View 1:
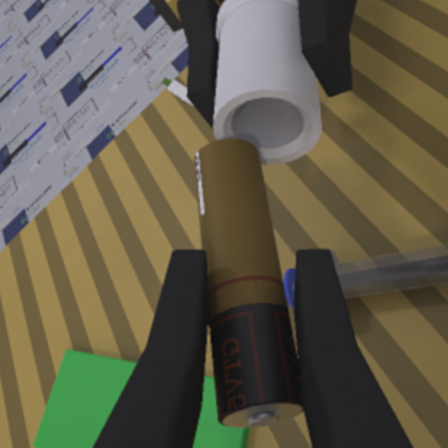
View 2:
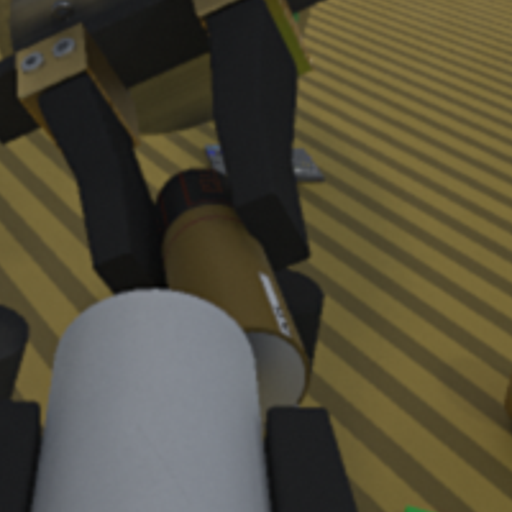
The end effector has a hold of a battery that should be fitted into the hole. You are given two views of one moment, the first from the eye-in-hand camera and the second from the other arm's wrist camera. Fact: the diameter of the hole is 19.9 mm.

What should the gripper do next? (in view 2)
Tilt the battery's rear end 6° to the right and 8° nearer to the camera, pivoting on its leading end. Move the battery 14.0 mm to the left and 4.2 mm nearer to the camera. Then push it straight in.

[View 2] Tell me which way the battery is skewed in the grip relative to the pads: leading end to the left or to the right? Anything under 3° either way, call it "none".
Right

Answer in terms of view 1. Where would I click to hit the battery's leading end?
(226, 157)

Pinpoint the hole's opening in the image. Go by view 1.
(267, 129)

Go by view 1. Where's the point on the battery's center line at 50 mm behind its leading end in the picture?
(252, 341)

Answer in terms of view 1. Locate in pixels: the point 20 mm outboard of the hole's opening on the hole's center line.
(268, 189)

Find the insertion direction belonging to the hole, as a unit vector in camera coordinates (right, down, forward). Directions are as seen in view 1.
[0.01, -0.69, 0.73]

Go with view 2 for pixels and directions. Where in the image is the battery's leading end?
(250, 381)

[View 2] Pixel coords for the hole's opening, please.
(154, 370)

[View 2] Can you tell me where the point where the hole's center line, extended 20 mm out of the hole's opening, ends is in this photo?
(156, 287)

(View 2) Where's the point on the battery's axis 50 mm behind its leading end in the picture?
(207, 237)

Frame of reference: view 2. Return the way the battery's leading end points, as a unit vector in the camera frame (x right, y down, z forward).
[0.08, 0.35, -0.93]

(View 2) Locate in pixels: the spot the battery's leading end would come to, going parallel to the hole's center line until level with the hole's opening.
(251, 389)

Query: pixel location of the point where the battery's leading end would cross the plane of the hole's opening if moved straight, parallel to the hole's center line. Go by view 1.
(226, 152)

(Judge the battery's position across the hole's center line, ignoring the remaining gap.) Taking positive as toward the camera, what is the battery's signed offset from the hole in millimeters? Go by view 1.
-9.7 mm
